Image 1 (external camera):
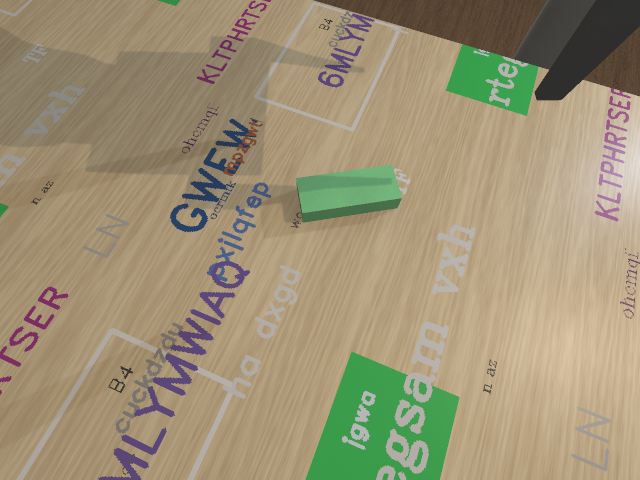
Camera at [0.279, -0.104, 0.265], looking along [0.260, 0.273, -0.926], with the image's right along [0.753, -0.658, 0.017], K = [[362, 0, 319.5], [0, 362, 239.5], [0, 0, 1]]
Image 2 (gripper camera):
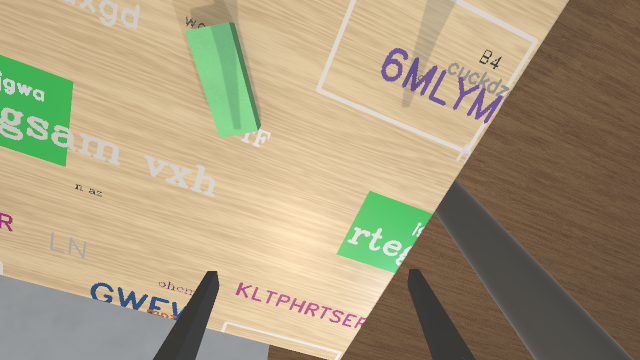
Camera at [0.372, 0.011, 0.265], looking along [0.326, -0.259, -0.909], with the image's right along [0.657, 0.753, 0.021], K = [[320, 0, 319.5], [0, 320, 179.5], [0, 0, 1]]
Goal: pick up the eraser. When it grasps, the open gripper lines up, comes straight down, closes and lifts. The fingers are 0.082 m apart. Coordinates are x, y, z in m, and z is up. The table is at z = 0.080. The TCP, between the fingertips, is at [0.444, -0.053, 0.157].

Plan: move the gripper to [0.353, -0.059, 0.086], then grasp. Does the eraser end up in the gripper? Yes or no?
Yes

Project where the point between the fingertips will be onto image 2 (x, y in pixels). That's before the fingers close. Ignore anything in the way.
[194, 97]
